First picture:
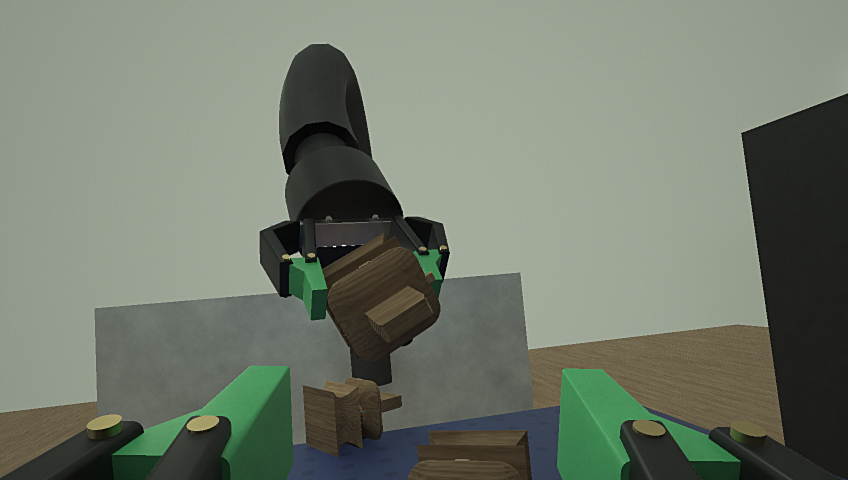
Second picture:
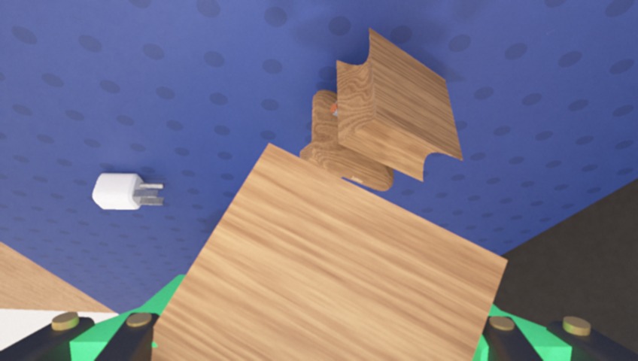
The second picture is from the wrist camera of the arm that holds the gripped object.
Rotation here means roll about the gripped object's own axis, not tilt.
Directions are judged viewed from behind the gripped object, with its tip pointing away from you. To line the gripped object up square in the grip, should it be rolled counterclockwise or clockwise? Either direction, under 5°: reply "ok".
counterclockwise

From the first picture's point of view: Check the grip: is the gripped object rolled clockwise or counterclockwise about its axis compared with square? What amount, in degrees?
counterclockwise, 27.3°

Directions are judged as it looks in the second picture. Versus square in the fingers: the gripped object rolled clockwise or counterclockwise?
clockwise
